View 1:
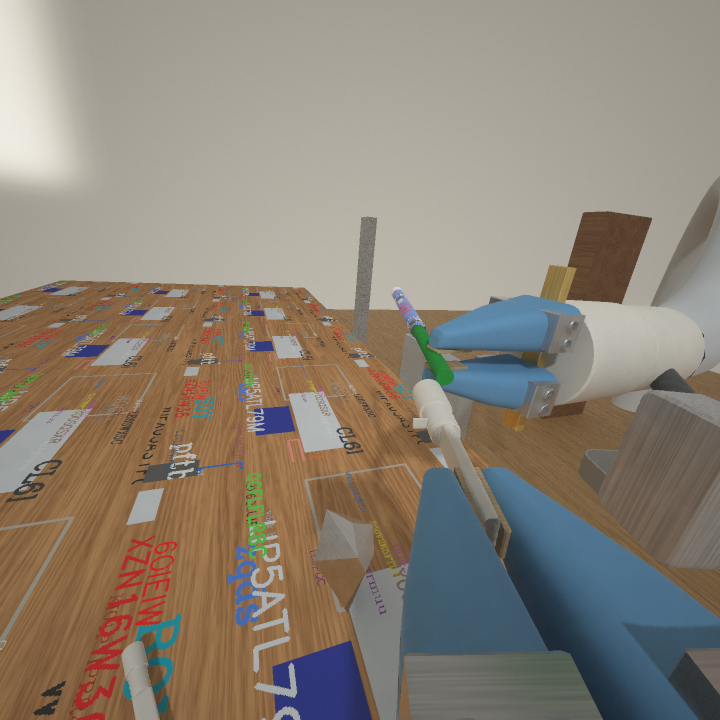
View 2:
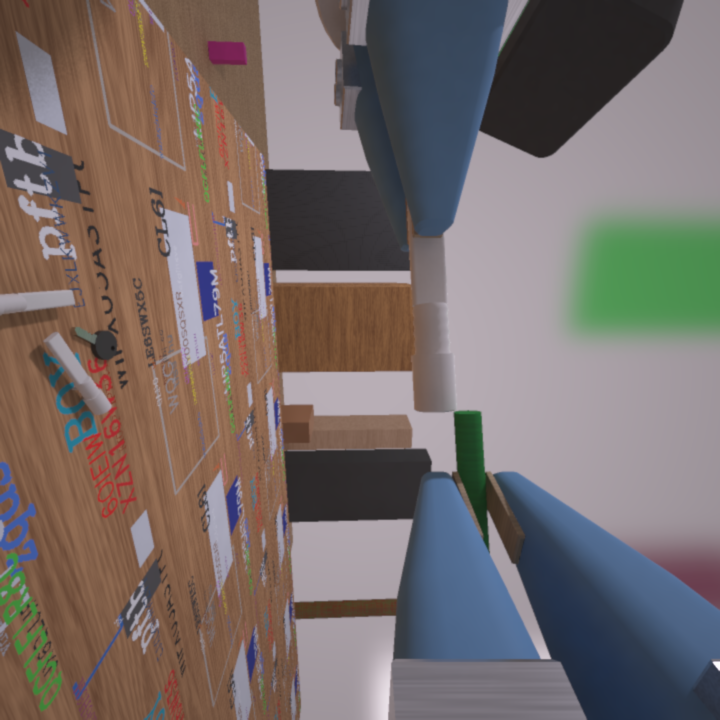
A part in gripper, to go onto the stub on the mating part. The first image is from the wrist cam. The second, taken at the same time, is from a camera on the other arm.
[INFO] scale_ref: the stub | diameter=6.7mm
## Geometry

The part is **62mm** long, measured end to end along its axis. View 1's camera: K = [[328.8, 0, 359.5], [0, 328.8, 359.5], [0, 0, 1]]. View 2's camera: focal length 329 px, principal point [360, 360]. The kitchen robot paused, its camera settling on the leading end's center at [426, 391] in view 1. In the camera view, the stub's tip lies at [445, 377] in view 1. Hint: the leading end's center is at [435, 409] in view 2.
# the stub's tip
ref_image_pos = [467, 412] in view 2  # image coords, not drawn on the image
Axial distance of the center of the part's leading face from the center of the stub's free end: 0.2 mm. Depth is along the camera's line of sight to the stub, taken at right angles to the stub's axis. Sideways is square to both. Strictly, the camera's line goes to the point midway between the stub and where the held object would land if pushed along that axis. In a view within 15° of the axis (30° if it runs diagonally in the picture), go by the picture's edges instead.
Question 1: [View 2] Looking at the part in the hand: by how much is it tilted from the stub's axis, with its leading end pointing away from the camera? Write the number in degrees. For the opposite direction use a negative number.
1
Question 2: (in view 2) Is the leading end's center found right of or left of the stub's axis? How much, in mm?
Left, 7.9 mm
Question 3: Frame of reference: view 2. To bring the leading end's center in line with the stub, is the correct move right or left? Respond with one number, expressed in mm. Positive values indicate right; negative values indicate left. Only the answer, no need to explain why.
7.9
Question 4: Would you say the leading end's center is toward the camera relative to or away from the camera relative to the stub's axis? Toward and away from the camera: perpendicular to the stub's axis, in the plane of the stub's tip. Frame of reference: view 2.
Away
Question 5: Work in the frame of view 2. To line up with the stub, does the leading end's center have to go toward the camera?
Yes
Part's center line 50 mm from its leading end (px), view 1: [470, 490]
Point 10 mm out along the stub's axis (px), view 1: [452, 390]
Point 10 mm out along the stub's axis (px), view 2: [464, 372]
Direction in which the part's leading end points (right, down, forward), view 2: [0.05, 1.00, -0.01]
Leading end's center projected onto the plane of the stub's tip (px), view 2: [435, 410]
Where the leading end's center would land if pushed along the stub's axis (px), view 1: [426, 391]
